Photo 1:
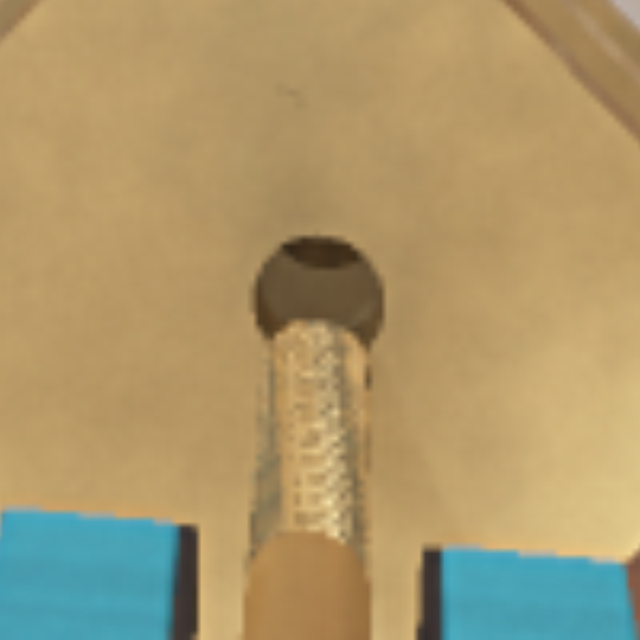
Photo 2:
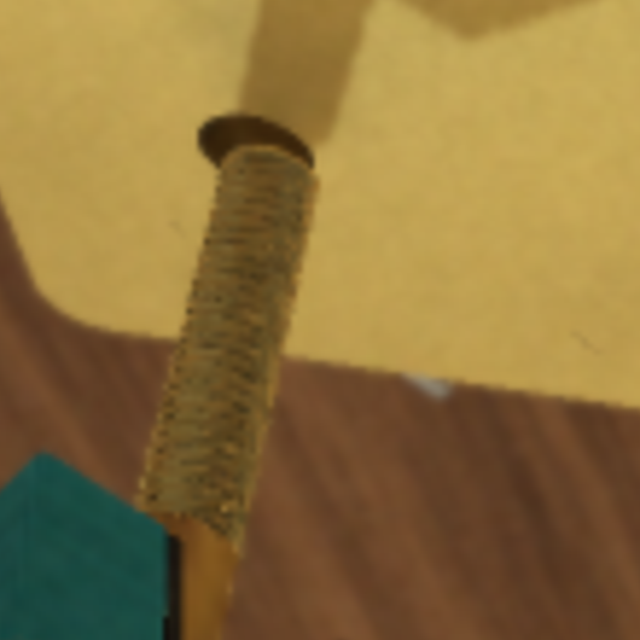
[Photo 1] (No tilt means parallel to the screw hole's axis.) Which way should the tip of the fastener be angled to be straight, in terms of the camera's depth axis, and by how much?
Away from the camera, 2°
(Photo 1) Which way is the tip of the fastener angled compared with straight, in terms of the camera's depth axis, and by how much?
Toward the camera, 2°
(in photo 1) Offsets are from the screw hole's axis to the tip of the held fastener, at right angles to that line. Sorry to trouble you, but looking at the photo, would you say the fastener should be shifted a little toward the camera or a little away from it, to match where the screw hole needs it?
toward
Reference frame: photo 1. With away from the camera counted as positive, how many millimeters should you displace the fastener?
-2.7 mm
